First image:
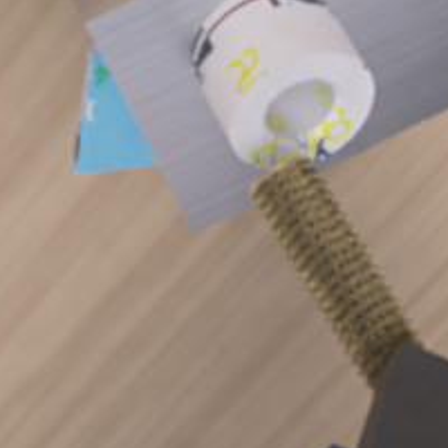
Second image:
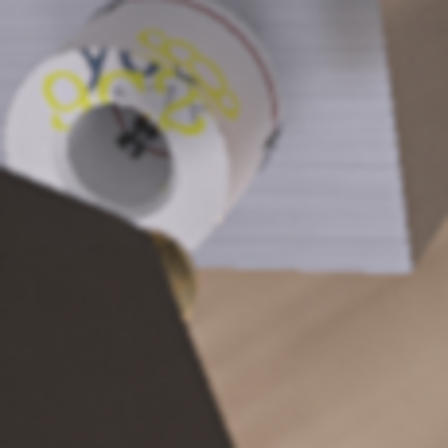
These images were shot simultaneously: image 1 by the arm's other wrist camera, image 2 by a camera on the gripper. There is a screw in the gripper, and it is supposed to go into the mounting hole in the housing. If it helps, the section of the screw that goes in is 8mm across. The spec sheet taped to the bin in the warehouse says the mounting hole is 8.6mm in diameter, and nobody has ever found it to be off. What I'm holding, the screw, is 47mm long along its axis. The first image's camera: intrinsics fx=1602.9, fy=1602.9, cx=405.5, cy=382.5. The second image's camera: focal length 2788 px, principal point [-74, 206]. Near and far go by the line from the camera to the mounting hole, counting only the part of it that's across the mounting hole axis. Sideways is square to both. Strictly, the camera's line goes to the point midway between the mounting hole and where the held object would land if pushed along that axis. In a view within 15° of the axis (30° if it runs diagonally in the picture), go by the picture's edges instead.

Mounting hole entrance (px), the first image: [302, 113]
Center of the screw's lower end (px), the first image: [279, 175]
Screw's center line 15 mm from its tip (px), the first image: [350, 291]
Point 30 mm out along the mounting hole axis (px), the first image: [413, 306]
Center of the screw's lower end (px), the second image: [150, 281]
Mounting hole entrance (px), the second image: [115, 159]
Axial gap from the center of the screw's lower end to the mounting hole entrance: 1.04 cm
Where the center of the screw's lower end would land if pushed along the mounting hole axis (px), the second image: [201, 219]
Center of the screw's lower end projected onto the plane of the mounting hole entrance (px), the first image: [243, 110]
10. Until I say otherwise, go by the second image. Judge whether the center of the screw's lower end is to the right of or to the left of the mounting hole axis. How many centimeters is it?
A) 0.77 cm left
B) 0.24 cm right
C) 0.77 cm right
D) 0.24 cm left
C
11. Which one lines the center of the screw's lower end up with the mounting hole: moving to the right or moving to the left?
Left
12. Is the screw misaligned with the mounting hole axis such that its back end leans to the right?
No
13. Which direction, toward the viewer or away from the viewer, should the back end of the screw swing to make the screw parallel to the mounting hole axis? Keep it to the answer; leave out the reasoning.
Away
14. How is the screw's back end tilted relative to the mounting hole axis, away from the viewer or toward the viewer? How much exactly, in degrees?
Toward, 12°
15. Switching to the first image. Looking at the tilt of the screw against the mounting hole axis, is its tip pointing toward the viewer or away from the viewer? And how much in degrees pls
Toward, 21°
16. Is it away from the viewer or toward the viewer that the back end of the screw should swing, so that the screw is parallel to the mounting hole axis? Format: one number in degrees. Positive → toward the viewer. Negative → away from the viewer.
+21
